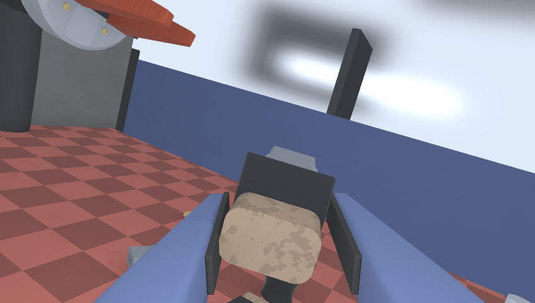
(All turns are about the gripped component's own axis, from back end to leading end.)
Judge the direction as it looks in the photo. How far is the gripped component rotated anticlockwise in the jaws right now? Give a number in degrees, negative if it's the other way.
-15

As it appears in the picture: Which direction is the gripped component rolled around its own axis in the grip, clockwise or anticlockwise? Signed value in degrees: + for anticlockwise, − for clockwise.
-15

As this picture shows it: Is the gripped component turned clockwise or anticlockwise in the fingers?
Clockwise

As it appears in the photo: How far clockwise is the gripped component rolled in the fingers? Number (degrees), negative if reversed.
15
